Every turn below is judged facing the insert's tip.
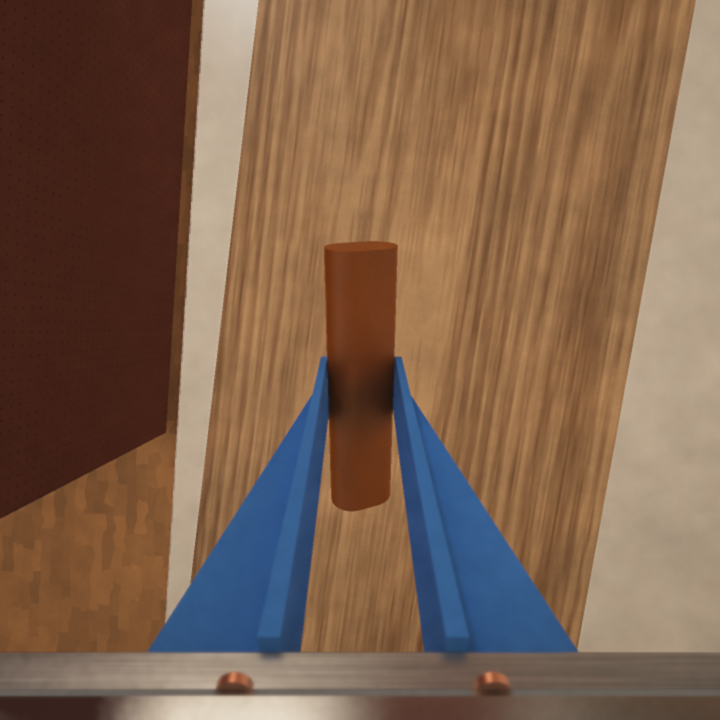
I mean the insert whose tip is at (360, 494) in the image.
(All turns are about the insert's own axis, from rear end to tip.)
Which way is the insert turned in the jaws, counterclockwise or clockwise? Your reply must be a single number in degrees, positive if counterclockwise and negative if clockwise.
-22.2
